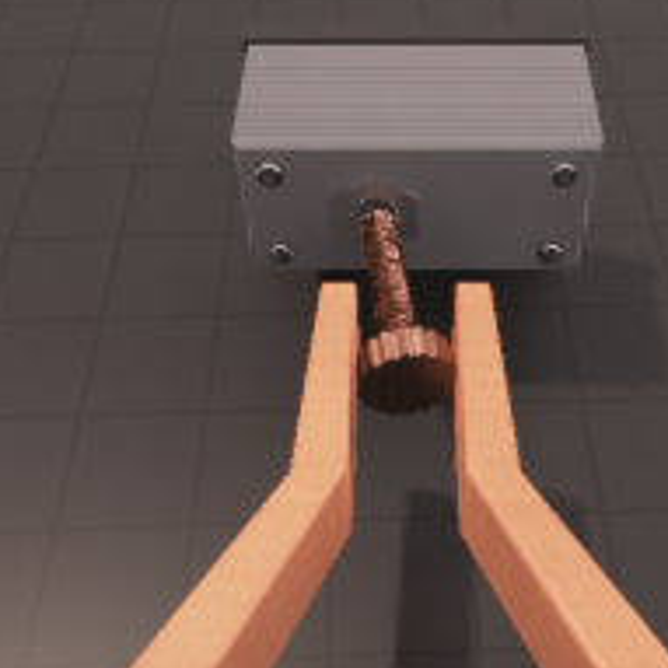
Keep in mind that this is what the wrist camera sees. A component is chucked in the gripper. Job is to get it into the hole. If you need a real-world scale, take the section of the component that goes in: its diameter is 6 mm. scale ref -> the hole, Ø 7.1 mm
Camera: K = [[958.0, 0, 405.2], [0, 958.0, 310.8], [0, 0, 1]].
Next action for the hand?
Swing the component's tail end 8.5° left, pivoting on its tip. Move the component 1 mm left. Then push it straight in.
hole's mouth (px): (374, 218)
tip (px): (377, 222)
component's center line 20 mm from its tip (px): (395, 316)
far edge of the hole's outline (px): (373, 233)
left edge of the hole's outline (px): (352, 217)
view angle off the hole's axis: 43.8°
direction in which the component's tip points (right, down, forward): [-0.15, -0.75, 0.64]
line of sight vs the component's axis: 44.5°

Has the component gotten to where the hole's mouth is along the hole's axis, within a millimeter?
yes
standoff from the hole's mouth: 1 mm
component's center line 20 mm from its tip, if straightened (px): (374, 317)
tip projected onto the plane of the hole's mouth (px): (377, 219)
